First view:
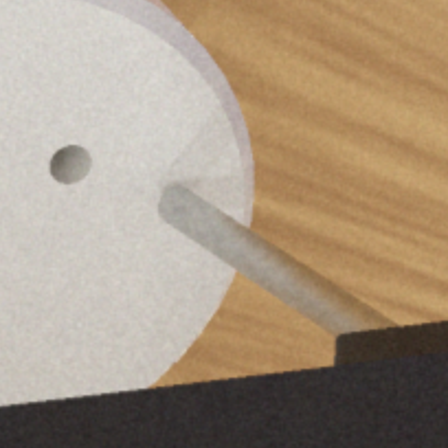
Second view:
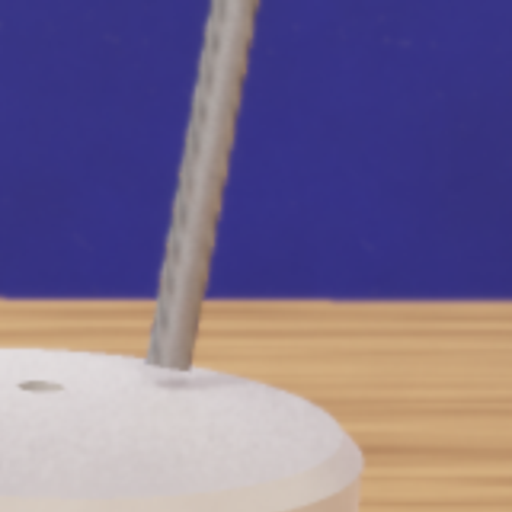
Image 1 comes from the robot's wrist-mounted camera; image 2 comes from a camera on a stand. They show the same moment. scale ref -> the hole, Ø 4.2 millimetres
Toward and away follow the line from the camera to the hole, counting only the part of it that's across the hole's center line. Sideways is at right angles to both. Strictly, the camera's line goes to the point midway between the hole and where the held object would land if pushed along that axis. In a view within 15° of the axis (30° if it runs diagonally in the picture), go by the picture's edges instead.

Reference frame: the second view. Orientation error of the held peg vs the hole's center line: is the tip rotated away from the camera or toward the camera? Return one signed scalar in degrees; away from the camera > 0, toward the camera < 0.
-12

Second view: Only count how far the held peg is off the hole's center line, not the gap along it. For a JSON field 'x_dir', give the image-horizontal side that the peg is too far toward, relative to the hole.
right

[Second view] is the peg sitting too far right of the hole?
yes

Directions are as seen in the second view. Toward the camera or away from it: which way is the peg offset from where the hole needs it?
Away

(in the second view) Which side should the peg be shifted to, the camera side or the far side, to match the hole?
The camera side, 2.7 mm.

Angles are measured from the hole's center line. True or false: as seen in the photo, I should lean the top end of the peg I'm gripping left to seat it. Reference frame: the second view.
True

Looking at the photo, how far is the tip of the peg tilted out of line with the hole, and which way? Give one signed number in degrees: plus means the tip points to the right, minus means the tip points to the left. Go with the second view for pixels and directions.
-6°
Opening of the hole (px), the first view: (70, 164)
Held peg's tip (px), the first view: (174, 204)
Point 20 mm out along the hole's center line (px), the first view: (144, 275)
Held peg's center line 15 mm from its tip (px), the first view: (265, 264)
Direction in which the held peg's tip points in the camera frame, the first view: [-0.66, -0.44, 0.61]
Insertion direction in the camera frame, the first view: [-0.47, -0.56, 0.68]
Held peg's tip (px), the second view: (167, 368)
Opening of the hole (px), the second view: (41, 386)
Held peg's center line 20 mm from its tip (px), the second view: (210, 132)
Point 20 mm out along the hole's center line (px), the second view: (54, 150)
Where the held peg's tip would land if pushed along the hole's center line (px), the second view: (166, 386)
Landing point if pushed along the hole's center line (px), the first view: (168, 196)

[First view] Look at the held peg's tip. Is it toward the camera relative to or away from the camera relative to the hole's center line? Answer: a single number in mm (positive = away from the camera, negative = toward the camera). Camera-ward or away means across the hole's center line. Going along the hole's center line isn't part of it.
9.6

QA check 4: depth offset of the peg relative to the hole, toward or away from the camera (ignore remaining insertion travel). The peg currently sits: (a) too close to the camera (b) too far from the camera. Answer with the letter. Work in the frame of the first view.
b
